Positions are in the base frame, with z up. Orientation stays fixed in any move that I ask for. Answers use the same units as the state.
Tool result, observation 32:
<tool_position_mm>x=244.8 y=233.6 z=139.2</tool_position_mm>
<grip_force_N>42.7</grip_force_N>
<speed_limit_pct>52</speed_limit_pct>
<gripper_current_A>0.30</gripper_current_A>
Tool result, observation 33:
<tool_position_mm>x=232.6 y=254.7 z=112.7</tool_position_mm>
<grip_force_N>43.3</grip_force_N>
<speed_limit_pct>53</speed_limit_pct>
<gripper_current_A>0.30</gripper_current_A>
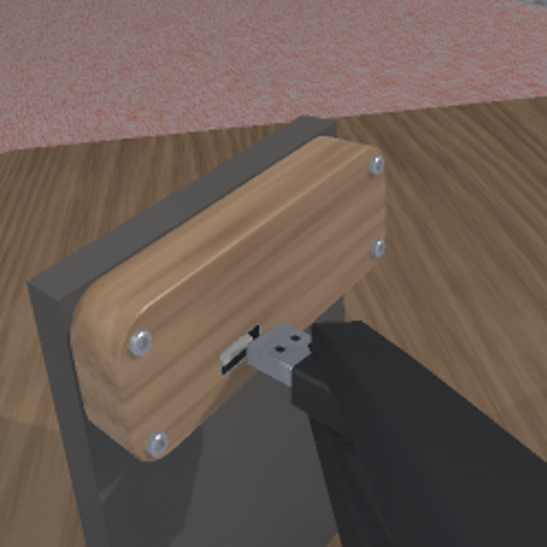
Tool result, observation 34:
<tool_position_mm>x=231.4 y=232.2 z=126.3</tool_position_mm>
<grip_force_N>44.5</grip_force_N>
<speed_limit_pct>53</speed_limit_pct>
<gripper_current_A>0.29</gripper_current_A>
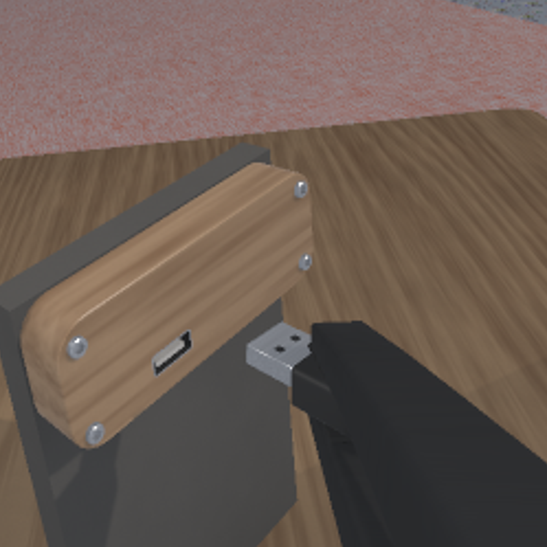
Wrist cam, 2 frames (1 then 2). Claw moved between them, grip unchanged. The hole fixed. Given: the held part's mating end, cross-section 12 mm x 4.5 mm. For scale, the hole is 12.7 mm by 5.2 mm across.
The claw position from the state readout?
x=231.4 y=232.2 z=126.3
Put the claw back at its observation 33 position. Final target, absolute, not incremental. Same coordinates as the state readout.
x=232.6 y=254.7 z=112.7
